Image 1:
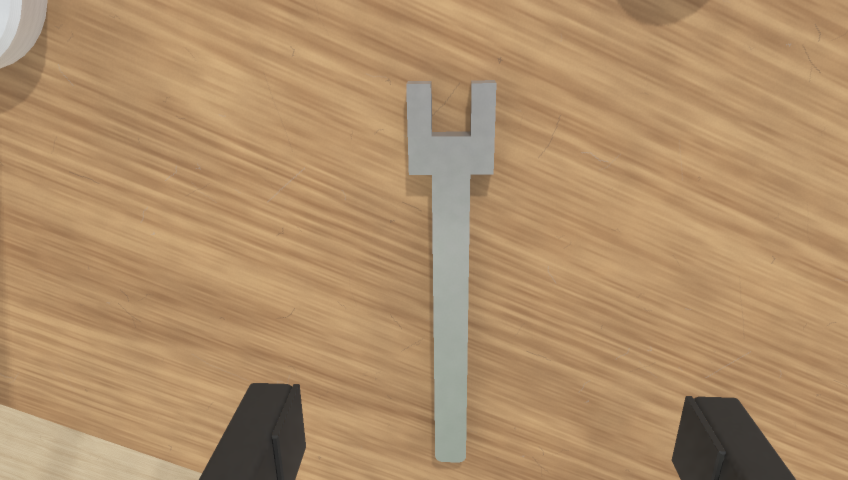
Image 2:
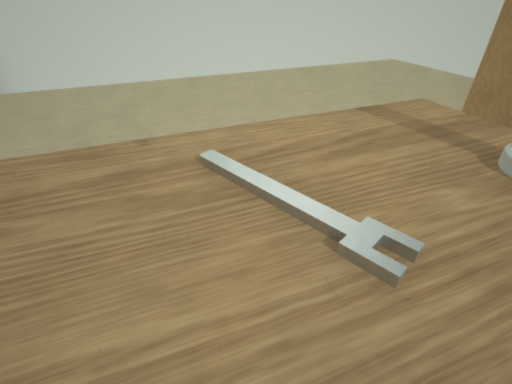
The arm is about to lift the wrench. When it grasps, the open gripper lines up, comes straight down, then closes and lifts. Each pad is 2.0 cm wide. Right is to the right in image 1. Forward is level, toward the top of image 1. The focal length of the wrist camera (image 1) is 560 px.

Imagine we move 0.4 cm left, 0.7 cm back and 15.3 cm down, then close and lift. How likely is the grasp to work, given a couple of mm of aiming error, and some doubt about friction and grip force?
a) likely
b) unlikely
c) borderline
b

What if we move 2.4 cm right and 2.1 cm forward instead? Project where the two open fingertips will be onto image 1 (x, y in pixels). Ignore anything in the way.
(399, 347) and (804, 358)

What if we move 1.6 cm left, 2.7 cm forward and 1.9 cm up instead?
(191, 367) and (654, 381)
